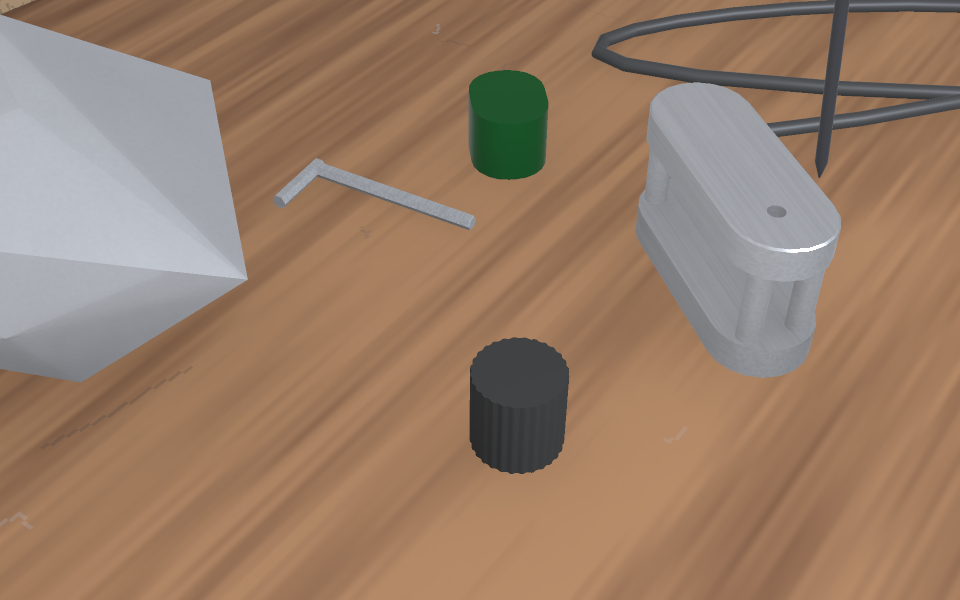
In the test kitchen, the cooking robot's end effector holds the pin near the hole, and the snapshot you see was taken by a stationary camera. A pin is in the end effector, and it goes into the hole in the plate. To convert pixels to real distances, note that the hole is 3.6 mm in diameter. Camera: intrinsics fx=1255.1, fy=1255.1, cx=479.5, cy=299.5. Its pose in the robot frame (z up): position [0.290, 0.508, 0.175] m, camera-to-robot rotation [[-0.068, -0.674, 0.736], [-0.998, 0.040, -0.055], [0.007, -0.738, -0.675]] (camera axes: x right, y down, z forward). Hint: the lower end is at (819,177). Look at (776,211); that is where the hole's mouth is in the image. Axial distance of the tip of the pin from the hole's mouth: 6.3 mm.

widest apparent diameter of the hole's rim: 20 px
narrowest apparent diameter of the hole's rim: 12 px
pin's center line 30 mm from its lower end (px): (838,29)
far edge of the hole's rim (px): (778,205)
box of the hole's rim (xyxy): [766, 205, 786, 217]
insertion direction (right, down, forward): [-0.01, 0.74, 0.67]
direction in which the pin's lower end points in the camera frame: [0.07, 0.75, 0.65]
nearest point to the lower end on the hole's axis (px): (782,183)
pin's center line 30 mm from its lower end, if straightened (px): (853,31)
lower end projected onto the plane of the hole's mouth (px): (812,204)
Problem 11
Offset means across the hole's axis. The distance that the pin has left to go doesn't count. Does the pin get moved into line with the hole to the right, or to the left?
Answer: left
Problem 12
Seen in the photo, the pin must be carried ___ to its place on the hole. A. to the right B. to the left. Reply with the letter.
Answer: B
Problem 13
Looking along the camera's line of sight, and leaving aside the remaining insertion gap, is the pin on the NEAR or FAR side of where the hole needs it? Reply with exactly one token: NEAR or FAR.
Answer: FAR
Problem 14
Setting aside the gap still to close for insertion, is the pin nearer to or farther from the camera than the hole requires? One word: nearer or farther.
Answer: farther
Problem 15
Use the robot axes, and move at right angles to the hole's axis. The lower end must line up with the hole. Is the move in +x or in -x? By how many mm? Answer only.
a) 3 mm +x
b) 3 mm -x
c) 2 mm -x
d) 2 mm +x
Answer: c
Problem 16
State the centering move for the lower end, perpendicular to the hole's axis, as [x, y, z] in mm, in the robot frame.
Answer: [-1.6, 7.2, 0.0]
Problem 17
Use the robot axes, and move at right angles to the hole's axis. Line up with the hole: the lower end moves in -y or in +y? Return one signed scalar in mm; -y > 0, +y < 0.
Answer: -7
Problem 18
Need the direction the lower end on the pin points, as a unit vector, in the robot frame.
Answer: [-0.03, -0.08, -1.00]
